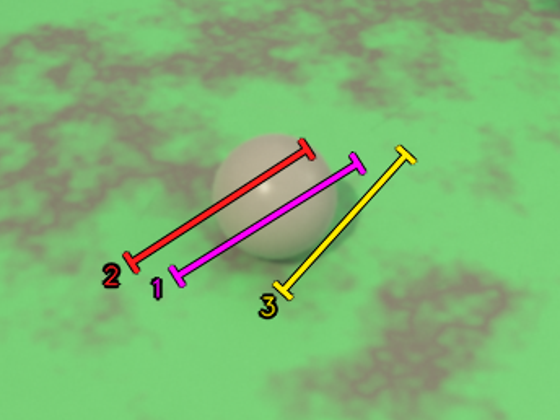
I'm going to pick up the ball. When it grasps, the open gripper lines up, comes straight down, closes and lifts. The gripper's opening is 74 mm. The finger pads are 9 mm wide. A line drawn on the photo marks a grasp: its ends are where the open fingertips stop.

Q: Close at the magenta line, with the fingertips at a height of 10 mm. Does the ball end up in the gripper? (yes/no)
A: yes
